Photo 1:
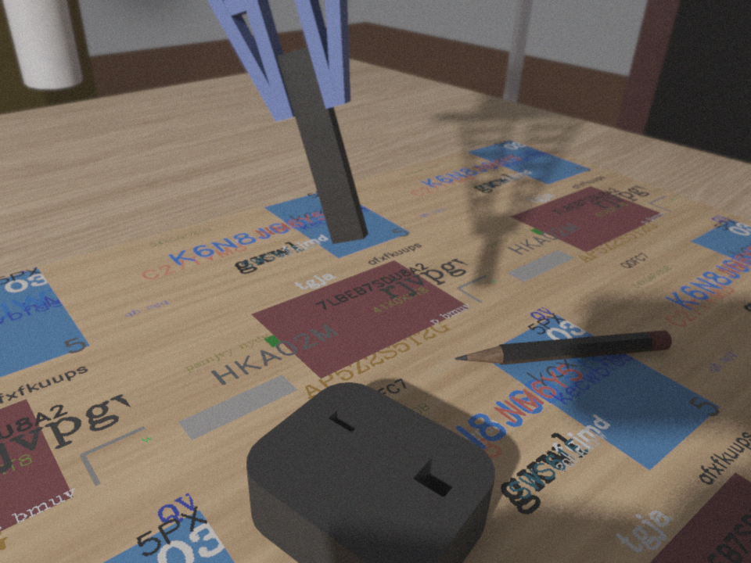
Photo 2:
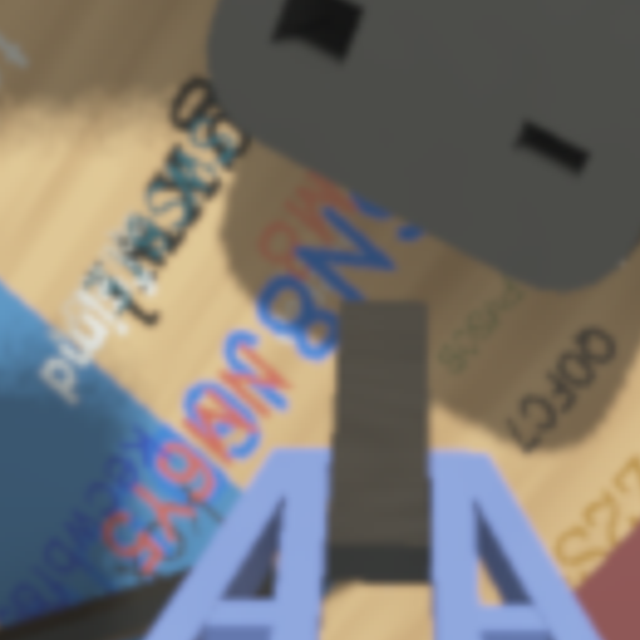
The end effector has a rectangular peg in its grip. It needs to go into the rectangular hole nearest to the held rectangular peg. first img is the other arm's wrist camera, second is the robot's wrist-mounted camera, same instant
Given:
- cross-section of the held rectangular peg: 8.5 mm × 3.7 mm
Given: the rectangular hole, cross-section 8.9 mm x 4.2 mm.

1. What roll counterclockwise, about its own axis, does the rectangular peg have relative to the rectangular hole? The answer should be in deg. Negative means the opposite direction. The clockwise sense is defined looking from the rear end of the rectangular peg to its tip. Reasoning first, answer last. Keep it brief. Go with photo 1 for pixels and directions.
Across its tip, its midline runs from [335, 241] to [366, 236]
Matched to the rectangular hole, that would run from [338, 239] to [363, 238]
So it's rolled about 20° counterclockwise
Answer: 20

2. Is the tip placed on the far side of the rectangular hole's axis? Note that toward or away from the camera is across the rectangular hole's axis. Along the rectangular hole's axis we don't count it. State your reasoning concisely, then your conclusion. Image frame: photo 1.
Photo 1: tip at [350, 239], rectangular hole at [344, 421]
Photo 2: tip at [383, 318], rectangular hole at [551, 151]
Let g be the gap along the axis, d the offset away from photo 1's camera, and s the offset to the right in photo 1
s ≈ 0.8 mm
In photo 1 it looks 44.1 mm out along the axis: 0.71 g + 0.7 d = 44.1
In photo 2 it looks 2.5 mm across the axis (down is positive): 0.9 d - 0.43 s = 2.5
Solving: g = 59.0 mm, d = 3.2 mm
Answer: yes

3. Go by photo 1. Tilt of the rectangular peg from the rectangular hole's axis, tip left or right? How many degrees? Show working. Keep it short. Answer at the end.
Tip at [350, 239]
30 mm back along its center line: [316, 118]
If it were straight, that would be at [353, 119]
The difference has a component of 37.5 px left
At about 4.4 px/mm, that's 37.5 / 4.4 = 8.5 mm
Its rear end leans asin(8.5 / 30) = 16° that way, so its tip points right
Answer: right, 16°

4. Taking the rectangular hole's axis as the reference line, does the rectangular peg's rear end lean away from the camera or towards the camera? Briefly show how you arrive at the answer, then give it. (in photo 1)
If it were straight, the rectangular peg would be seen about 62° from end-on
It's seen about 76° from end-on
Its rear end leans 76 - 62 = 14° away from the camera, so its tip points towards the camera
Answer: away

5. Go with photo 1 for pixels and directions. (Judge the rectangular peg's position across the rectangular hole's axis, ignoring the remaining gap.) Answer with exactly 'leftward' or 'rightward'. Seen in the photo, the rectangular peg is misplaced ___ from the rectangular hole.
rightward

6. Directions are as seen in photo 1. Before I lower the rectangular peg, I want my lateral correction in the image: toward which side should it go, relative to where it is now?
The left.
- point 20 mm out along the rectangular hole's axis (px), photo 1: [345, 368]
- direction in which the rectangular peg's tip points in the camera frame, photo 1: [0.25, 0.91, 0.32]
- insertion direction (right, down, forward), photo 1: [-0.04, 0.85, 0.52]
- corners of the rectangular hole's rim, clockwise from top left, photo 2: [525, 118], [591, 153], [576, 183], [511, 149]
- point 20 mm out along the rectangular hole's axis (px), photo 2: [501, 190]
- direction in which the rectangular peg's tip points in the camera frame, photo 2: [-0.01, -0.54, 0.84]
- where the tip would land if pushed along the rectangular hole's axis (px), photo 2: [551, 178]
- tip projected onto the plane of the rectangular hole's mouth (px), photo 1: [347, 413]
